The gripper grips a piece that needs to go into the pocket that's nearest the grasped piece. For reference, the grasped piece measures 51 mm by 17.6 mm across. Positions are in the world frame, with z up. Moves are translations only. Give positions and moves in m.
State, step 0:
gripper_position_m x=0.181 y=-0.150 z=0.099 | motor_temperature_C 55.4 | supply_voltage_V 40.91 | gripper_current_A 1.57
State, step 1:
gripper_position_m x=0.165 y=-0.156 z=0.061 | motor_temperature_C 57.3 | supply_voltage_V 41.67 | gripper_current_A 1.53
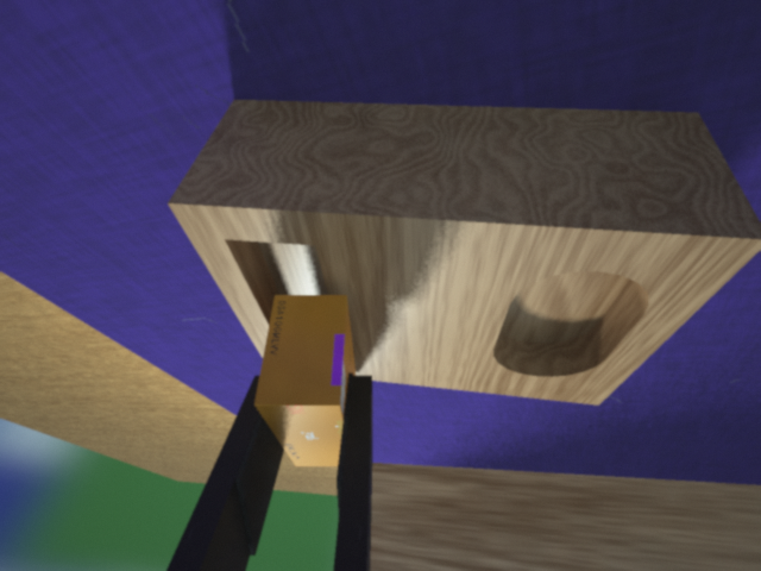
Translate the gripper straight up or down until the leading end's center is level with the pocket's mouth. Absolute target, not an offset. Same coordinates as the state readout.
x=0.165 y=-0.156 z=0.058

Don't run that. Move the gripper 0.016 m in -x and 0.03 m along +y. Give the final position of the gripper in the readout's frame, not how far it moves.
x=0.149 y=-0.126 z=0.061
